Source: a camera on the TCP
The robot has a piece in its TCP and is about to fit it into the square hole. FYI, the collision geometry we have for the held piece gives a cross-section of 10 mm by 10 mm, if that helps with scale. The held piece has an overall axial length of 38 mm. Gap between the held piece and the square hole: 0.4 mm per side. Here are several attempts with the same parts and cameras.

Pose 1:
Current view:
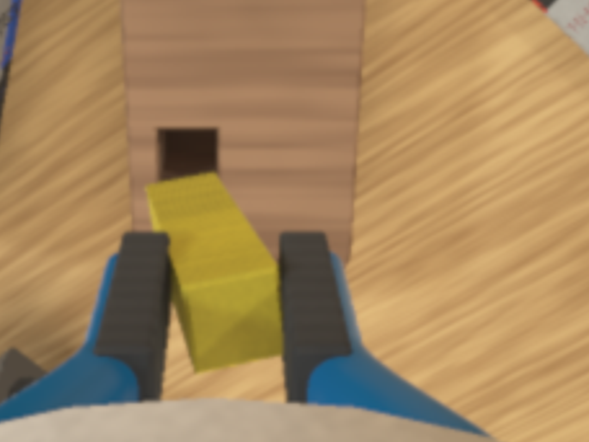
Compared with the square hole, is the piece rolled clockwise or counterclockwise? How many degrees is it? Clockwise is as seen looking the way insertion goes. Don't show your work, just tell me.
7 degrees counterclockwise
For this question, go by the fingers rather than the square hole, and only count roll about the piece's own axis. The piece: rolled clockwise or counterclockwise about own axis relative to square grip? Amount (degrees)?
8 degrees counterclockwise
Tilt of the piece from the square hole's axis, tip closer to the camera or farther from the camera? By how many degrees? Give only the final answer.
10 degrees farther
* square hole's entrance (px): [188, 157]
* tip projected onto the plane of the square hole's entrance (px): [193, 134]
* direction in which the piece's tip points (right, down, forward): [-0.19, -0.23, 0.95]
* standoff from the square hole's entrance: 31.0 mm

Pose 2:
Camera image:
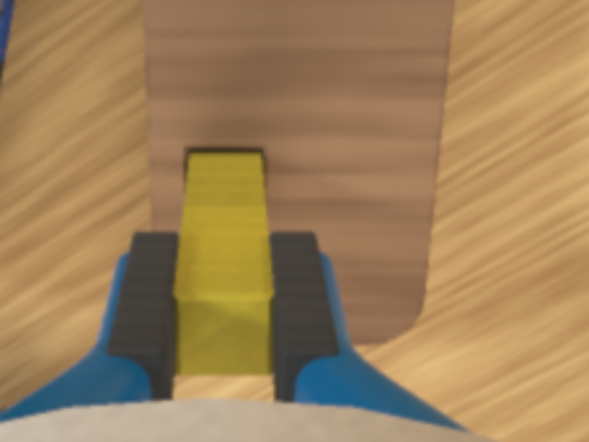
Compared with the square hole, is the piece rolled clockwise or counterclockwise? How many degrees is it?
0 degrees
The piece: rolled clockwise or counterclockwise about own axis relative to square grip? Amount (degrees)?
0 degrees
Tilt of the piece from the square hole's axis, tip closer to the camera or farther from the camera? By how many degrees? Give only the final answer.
0 degrees
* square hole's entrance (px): [225, 184]
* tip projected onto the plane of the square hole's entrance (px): [225, 184]
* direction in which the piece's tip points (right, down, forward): [0.00, -0.38, 0.93]
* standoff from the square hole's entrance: 0.1 mm

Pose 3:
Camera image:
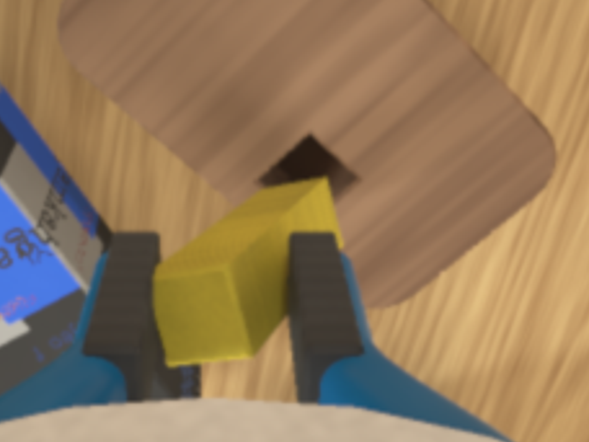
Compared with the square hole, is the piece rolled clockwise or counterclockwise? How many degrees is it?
27 degrees clockwise
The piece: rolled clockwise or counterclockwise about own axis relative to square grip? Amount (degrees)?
16 degrees counterclockwise
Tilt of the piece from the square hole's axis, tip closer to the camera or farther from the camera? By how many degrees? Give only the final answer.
18 degrees farther
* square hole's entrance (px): [308, 180]
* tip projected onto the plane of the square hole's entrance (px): [296, 190]
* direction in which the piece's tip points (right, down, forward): [0.37, -0.21, 0.91]
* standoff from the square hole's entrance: 7.9 mm

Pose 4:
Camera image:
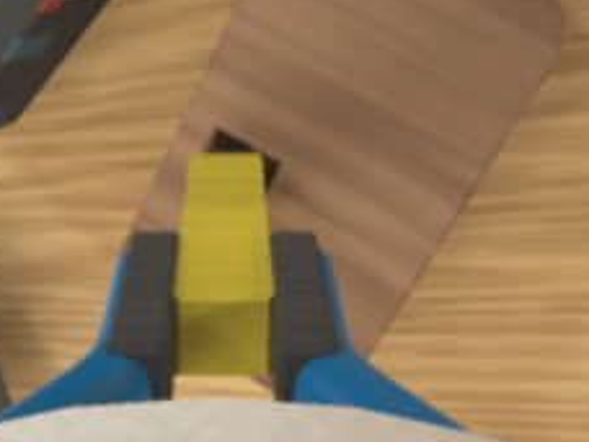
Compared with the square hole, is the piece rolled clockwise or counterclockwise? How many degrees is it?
25 degrees counterclockwise
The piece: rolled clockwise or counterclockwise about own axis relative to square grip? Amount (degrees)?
0 degrees
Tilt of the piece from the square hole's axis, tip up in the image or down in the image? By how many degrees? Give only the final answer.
8 degrees up
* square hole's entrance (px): [232, 177]
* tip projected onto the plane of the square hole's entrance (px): [234, 177]
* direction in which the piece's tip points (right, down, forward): [0.00, -0.38, 0.93]
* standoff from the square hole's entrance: 4.1 mm

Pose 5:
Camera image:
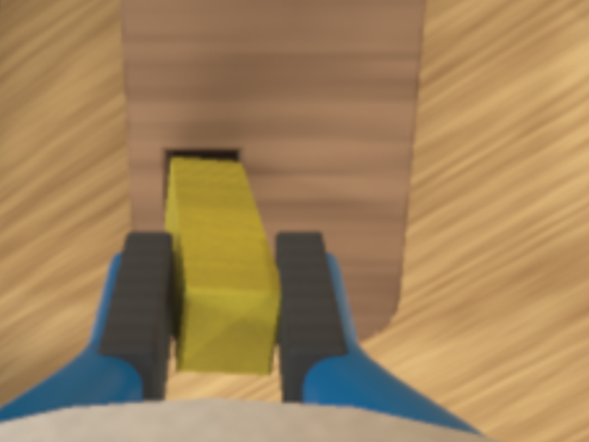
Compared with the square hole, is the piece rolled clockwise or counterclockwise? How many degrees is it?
7 degrees clockwise
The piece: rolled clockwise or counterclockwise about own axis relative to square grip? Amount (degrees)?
7 degrees clockwise
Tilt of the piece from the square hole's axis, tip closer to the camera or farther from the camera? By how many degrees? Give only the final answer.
3 degrees farther
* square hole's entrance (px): [203, 185]
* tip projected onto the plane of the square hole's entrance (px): [203, 184]
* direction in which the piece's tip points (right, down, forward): [-0.10, -0.34, 0.94]
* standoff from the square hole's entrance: 2.5 mm

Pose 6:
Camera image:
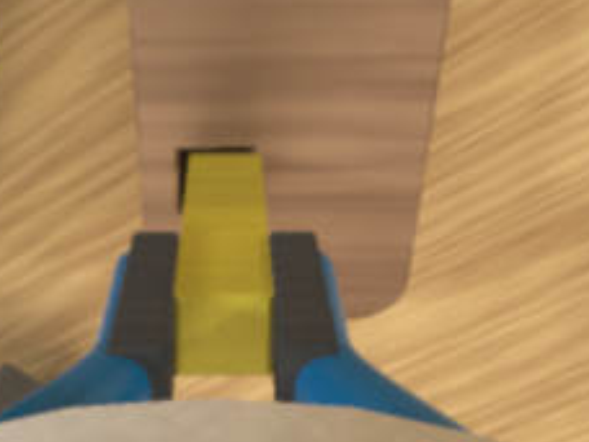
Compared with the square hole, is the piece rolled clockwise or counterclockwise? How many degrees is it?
0 degrees
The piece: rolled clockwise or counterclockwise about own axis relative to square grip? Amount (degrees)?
0 degrees
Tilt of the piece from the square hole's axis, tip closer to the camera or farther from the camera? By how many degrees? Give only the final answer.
11 degrees farther
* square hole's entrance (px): [215, 181]
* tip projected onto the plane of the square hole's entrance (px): [225, 180]
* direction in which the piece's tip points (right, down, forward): [0.00, -0.38, 0.93]
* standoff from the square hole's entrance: 1.1 mm

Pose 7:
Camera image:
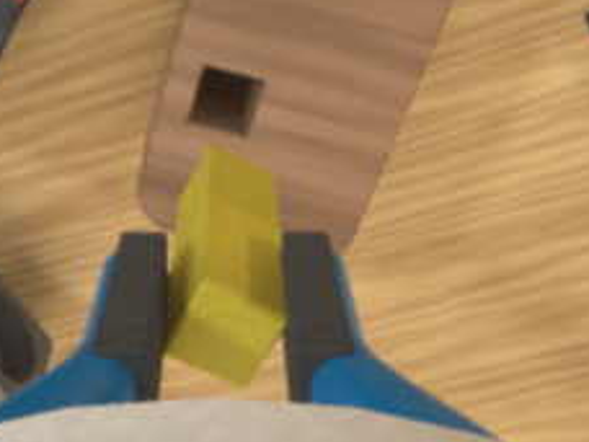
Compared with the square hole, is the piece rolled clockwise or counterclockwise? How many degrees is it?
12 degrees clockwise
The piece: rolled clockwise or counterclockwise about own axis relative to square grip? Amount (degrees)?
28 degrees clockwise
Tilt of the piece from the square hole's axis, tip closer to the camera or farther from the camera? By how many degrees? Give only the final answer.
5 degrees farther
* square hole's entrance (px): [226, 102]
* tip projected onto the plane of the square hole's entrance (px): [225, 110]
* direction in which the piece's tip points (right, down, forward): [0.00, -0.38, 0.93]
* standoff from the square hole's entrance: 26.0 mm

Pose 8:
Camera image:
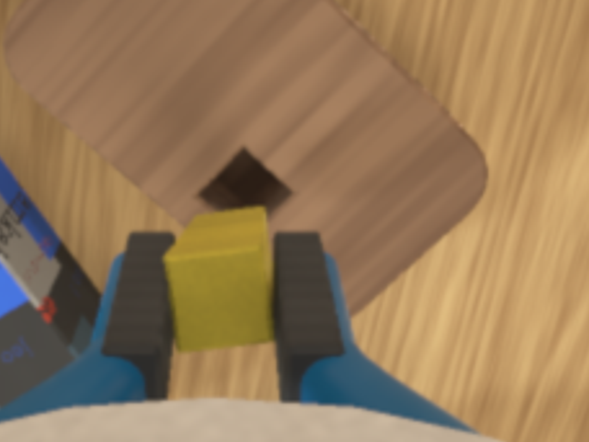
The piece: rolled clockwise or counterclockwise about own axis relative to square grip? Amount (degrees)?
8 degrees counterclockwise
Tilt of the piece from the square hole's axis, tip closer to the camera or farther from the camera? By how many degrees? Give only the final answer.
16 degrees farther
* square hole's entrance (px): [245, 194]
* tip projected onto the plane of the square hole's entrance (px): [235, 215]
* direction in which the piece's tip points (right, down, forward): [0.05, -0.04, 1.00]
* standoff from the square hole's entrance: 11.1 mm
